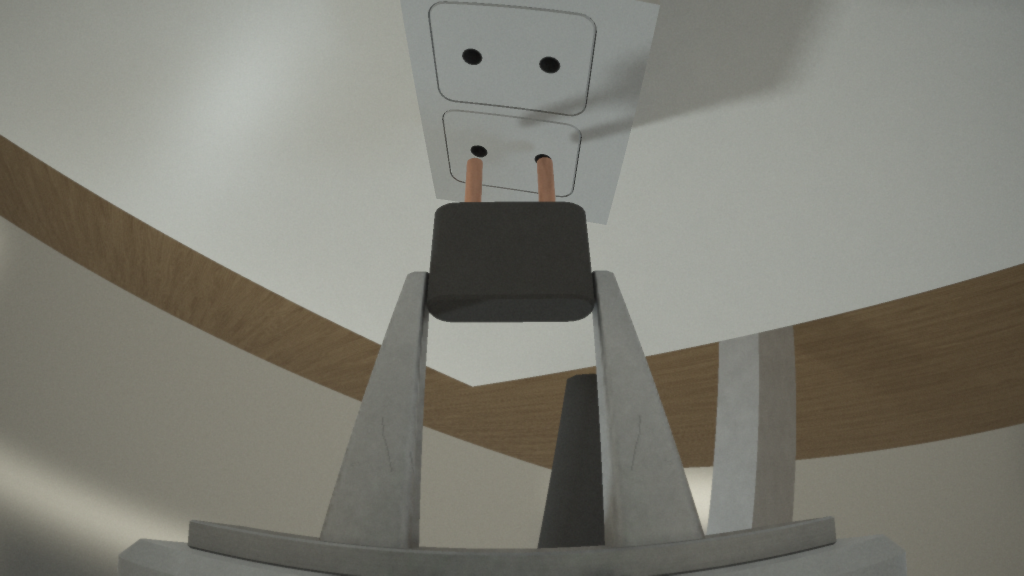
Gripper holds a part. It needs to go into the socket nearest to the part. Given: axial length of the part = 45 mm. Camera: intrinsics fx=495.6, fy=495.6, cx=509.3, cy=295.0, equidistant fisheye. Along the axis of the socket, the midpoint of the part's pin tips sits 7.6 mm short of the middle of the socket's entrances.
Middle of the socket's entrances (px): (510, 155)
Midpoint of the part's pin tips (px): (509, 161)
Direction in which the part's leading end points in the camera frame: [0.00, -0.89, 0.46]
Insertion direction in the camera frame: [0.19, -0.87, 0.46]
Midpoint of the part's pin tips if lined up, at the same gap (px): (505, 174)
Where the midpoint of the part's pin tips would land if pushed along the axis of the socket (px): (515, 142)
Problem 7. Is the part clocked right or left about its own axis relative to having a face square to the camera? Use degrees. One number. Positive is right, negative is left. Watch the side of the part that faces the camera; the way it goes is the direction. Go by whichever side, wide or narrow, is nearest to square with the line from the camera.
0.0
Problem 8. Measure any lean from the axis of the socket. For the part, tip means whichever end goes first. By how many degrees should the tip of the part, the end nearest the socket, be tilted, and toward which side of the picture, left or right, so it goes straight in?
11.2° to the right
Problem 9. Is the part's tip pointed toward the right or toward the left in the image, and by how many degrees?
Toward the left, 11.2°
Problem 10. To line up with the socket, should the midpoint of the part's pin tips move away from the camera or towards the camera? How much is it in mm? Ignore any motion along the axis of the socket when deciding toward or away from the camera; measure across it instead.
6 mm away
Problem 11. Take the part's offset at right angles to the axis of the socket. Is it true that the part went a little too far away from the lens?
No
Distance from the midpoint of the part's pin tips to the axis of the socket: 6 mm
